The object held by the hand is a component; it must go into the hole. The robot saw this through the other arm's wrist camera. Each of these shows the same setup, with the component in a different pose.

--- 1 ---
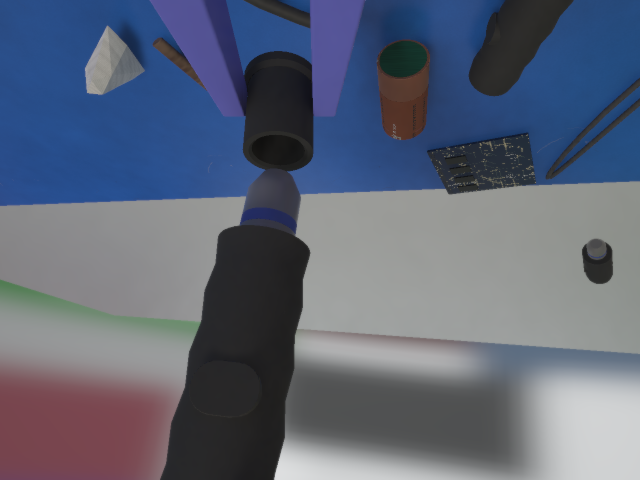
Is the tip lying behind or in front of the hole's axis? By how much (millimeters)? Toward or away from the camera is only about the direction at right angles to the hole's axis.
0 mm

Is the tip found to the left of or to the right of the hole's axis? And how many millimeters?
0 mm
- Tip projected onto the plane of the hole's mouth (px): (278, 153)
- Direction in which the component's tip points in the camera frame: [0.11, -0.89, 0.45]

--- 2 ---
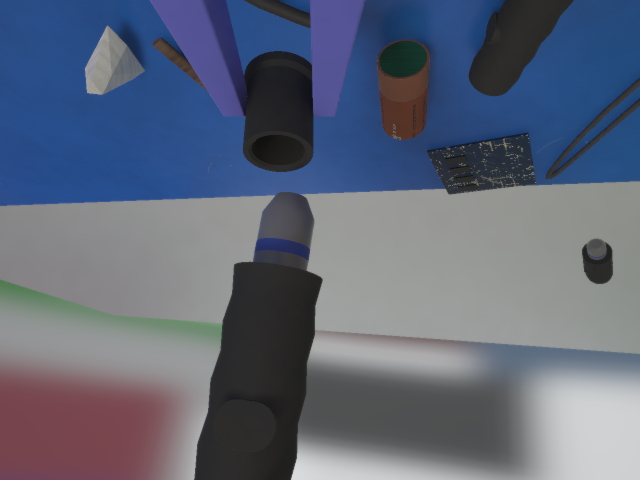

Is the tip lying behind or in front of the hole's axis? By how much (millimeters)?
2 mm behind

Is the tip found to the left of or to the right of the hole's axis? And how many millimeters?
4 mm right
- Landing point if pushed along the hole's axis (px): (293, 158)
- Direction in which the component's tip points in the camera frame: [0.14, -0.95, 0.27]

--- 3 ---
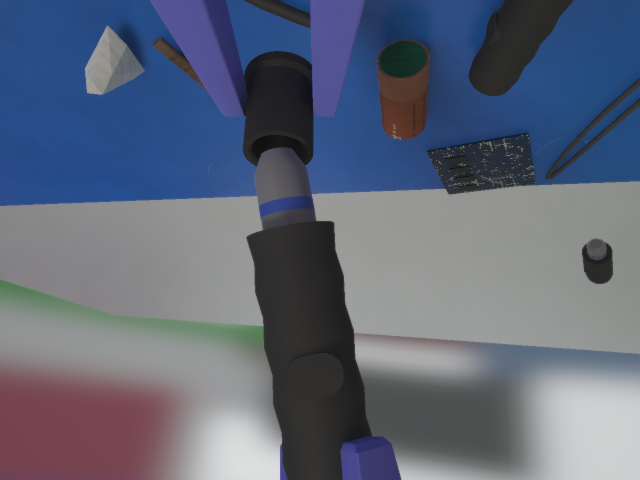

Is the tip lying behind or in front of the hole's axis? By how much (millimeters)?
5 mm in front

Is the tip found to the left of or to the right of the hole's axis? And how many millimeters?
0 mm
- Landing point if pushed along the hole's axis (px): (277, 143)
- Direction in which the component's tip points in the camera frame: [-0.18, -0.98, 0.10]

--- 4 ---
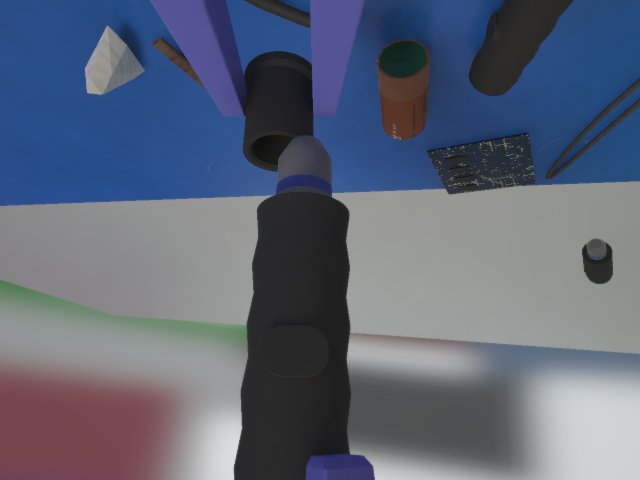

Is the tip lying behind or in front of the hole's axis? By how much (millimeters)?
5 mm in front

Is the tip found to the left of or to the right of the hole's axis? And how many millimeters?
8 mm right
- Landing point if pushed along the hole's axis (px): (306, 144)
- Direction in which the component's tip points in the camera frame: [0.02, -0.92, 0.40]

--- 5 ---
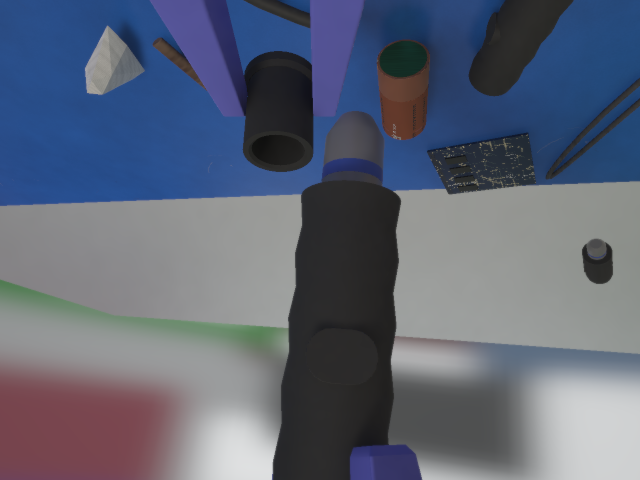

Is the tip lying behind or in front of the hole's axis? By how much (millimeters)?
16 mm in front

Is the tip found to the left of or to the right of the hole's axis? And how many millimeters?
21 mm right
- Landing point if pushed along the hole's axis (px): (356, 118)
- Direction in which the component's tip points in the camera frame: [0.09, -0.96, 0.28]
